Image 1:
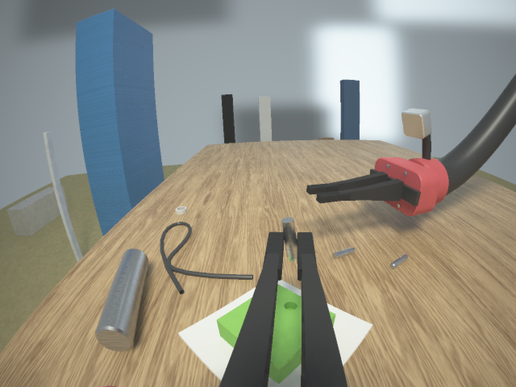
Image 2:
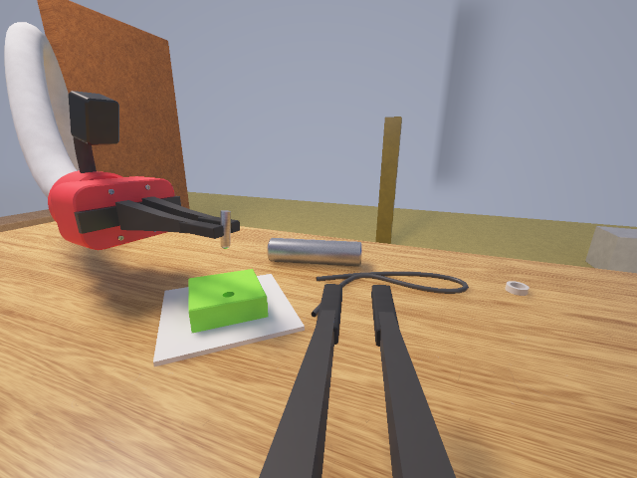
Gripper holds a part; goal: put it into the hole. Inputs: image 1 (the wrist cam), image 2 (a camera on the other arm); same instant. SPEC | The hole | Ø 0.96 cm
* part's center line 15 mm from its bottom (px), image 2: (225, 230)
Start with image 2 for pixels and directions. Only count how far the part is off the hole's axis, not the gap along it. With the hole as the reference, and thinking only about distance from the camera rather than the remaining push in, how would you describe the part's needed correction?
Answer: Further from the camera
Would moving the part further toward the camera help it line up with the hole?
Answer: No
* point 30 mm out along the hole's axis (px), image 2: (225, 261)
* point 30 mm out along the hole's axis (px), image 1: (291, 275)
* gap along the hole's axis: 41.5 mm
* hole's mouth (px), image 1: (290, 306)
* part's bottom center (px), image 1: (293, 260)
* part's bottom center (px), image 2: (225, 248)
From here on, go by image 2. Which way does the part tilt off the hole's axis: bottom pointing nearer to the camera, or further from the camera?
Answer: nearer
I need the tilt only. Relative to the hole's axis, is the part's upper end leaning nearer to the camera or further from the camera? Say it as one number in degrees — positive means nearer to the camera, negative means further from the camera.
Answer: -5
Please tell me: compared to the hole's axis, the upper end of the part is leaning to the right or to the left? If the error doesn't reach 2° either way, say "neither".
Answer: right
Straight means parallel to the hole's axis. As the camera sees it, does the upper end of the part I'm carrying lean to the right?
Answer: Yes
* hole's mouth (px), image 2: (228, 294)
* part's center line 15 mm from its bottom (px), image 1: (290, 240)
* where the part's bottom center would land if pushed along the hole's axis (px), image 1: (291, 304)
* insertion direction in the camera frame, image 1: [0.04, 0.94, 0.33]
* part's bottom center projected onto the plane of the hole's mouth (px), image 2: (229, 295)
